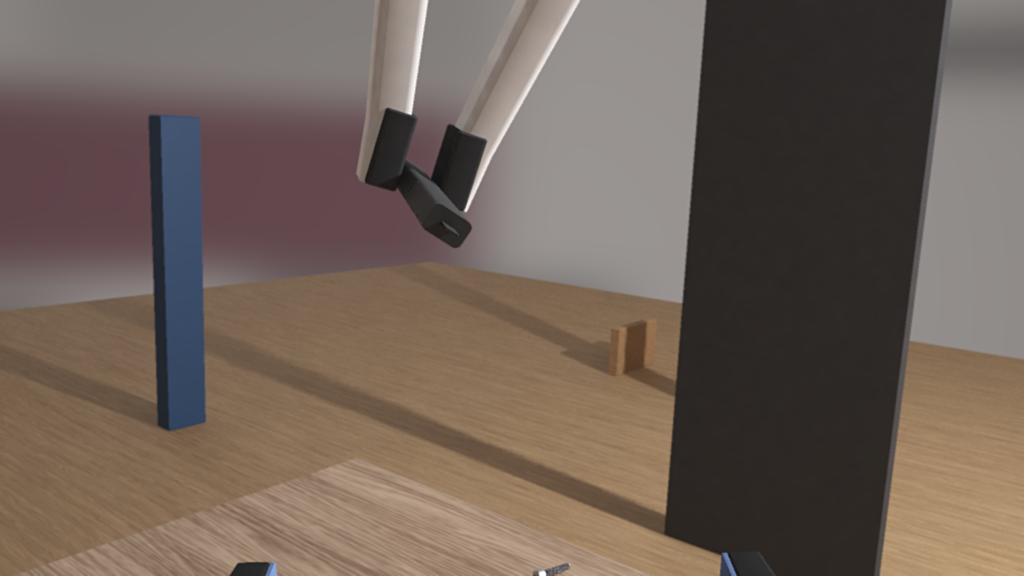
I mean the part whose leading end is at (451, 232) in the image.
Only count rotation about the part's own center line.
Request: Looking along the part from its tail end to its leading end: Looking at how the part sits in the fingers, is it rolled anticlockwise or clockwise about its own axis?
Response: anticlockwise
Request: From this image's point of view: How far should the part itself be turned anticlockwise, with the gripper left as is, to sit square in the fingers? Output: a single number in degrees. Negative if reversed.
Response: 17
